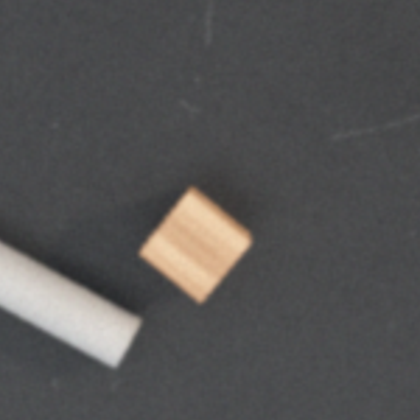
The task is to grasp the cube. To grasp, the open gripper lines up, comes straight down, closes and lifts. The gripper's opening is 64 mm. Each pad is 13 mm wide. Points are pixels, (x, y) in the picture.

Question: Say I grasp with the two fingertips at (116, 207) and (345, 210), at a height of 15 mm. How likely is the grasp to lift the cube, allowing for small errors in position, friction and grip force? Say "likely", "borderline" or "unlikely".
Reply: unlikely
